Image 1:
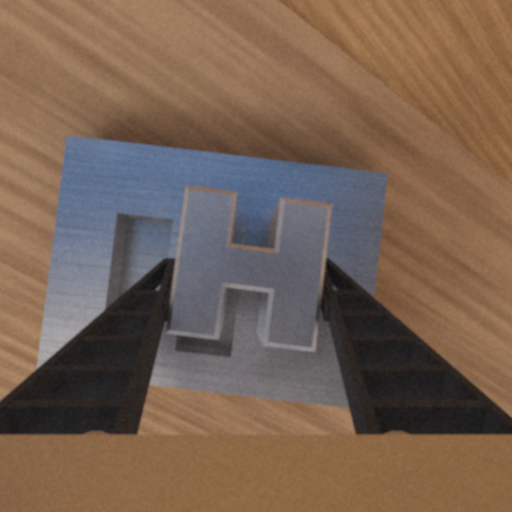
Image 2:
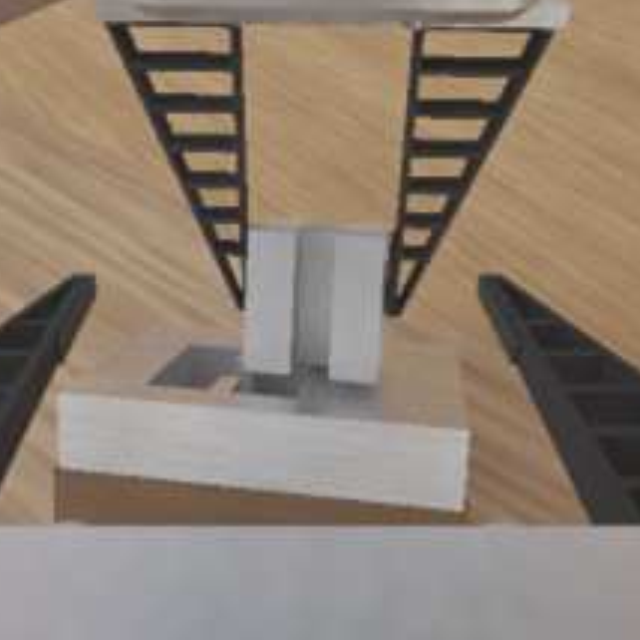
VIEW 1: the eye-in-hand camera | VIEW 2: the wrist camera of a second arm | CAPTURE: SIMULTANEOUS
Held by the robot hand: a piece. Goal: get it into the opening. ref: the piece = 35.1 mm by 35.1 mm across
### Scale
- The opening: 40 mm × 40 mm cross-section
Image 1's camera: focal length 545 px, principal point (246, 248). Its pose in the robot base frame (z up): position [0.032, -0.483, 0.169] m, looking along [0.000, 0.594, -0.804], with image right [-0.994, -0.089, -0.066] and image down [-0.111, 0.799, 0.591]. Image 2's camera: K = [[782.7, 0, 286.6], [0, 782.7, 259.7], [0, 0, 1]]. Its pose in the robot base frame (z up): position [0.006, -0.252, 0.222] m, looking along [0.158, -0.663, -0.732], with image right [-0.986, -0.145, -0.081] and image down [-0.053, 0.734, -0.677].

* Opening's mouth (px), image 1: (173, 284)
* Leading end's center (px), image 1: (246, 273)
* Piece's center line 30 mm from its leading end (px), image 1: (249, 269)
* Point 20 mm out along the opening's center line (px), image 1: (164, 287)
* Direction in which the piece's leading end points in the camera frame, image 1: [-0.02, 0.07, 1.00]
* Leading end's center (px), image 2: (317, 363)
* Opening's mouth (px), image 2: (237, 368)
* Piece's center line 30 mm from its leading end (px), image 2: (323, 258)
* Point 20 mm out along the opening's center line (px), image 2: (239, 298)
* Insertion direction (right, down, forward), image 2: [-0.03, 0.99, 0.17]
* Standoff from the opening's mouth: 0.0013 m
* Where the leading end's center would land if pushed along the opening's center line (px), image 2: (317, 368)
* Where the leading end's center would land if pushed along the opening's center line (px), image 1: (246, 272)
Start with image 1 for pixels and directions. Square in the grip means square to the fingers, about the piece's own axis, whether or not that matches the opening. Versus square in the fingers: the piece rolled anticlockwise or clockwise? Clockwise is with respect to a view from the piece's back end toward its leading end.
Clockwise
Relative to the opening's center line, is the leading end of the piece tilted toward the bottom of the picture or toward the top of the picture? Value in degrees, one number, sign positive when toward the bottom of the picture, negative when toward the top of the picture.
3
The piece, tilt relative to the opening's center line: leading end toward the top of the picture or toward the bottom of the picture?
Down
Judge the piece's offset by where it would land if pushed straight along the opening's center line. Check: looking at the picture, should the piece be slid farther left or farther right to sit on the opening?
Farther left
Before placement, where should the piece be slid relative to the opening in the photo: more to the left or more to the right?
It should be slid more to the left.
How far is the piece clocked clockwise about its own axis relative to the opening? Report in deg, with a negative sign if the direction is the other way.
0
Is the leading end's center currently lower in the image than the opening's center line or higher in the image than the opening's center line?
Higher
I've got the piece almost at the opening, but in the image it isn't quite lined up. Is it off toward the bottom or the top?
top
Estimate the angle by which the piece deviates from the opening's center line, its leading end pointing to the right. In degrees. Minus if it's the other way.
-1
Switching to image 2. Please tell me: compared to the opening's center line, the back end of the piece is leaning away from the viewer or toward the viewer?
Away
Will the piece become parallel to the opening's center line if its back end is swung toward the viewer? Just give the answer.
Yes
